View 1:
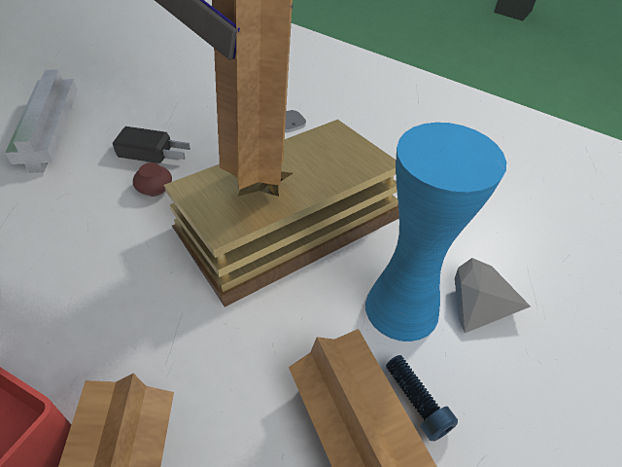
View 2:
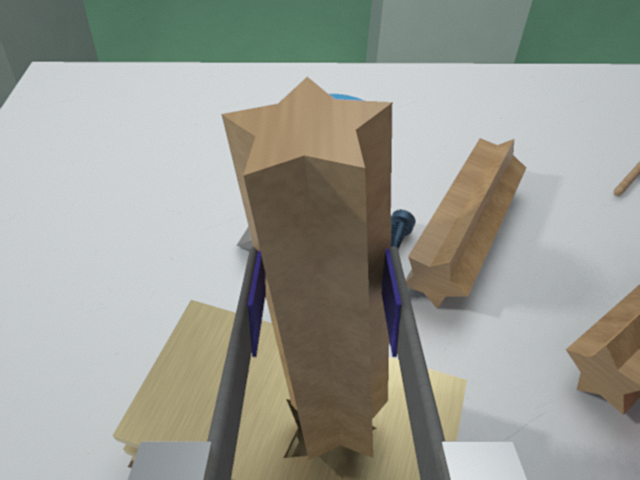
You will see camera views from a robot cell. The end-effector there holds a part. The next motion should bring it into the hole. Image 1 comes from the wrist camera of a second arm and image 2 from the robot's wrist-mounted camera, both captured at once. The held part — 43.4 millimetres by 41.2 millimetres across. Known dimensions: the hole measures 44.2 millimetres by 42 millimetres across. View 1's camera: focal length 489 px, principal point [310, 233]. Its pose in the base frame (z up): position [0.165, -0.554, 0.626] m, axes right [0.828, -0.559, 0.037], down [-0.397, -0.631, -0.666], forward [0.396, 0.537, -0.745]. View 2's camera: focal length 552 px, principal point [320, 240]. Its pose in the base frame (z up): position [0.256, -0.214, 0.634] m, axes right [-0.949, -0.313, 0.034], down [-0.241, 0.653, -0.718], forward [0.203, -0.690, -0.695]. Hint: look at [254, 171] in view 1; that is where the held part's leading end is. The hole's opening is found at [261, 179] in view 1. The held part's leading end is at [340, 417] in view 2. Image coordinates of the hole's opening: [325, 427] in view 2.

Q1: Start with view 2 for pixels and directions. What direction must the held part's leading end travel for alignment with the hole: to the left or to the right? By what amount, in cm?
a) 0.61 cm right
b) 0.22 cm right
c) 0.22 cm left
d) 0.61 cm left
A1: d

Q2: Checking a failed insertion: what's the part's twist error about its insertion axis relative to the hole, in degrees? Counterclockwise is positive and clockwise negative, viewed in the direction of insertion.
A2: 18°

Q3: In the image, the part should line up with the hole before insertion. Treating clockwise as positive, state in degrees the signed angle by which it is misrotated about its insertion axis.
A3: -18°
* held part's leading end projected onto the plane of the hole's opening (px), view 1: [255, 183]
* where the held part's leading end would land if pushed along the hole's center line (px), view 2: [339, 426]
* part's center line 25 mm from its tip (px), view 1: [254, 138]
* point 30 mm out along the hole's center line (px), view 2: [326, 399]
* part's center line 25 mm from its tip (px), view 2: [336, 388]
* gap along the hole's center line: 1.07 cm
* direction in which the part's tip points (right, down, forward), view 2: [0.08, 0.70, 0.71]
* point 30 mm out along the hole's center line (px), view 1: [256, 141]

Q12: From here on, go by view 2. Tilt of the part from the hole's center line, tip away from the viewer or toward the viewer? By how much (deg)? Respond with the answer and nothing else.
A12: 4° toward

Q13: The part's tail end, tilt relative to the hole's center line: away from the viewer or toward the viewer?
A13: away

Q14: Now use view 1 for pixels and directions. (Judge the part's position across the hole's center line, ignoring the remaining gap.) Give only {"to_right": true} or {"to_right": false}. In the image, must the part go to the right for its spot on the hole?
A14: {"to_right": true}

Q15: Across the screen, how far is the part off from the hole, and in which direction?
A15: 4.1 mm to the left
